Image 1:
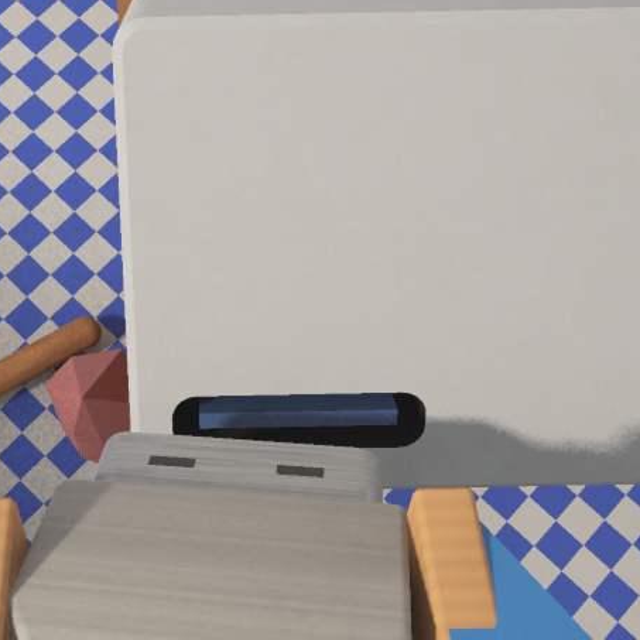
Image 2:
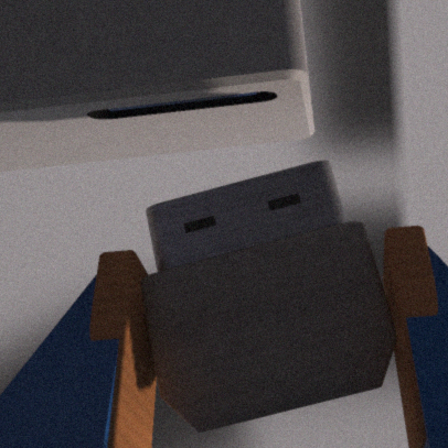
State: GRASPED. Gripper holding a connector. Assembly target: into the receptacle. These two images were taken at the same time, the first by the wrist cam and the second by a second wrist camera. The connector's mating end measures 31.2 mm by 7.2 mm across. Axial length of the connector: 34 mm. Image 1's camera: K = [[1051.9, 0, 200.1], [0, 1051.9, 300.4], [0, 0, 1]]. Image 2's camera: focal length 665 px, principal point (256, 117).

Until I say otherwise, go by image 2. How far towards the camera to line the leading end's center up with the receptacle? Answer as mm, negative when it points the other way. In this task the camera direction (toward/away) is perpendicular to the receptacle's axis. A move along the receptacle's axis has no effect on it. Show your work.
Image 2: leading end at (237, 186), receptacle at (182, 106)
Image 1: leading end at (241, 464), receptacle at (298, 422)
Let g be the gap along the axis, d the offset away from image 2's camera, and s the offset to the right in image 2
s ≈ 8.1 mm
In image 2 it looks 13.9 mm out along the axis: 0.97 g + 0.22 d - 0.01 s = 13.9
In image 1 it looks 3.5 mm out along the axis: 0.49 g - 0.82 d - 0.3 s = 3.5
Solving: g = 14.1 mm, d = 1.2 mm
Answer: +1.2
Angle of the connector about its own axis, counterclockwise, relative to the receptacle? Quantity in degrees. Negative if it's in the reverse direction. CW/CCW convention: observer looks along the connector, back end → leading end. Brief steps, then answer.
Across its leading end, its midline runs from (147, 210) to (329, 161)
Matched to the receptacle, that would run from (147, 210) to (329, 161)
So it's rolled about 0°
Answer: 0
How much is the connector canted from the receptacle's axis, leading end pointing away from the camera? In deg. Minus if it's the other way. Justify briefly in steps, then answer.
If it were straight, the connector would be seen about 84° from end-on
It's seen about 77° from end-on
Its back end leans 84 - 77 = 7° closer to the camera, so its leading end points farther from the camera
Answer: +7
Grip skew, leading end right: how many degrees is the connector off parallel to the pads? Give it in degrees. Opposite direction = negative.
-10
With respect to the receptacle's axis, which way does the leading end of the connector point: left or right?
Left
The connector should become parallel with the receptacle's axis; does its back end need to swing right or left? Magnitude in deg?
8 deg left
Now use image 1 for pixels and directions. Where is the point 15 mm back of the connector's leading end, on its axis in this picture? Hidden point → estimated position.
(223, 555)
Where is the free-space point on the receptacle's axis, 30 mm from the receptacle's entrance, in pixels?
(327, 568)
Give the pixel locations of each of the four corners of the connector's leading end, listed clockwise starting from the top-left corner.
(103, 428), (384, 448), (380, 500), (107, 479)
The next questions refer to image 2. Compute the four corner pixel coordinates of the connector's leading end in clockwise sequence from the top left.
(140, 207), (329, 156), (330, 166), (153, 214)
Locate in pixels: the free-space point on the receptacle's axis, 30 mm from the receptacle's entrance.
(195, 291)
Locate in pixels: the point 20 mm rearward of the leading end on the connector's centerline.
(267, 309)
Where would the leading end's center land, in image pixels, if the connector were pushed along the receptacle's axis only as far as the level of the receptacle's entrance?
(230, 103)
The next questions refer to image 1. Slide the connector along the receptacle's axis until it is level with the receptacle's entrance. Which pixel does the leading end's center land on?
(236, 405)
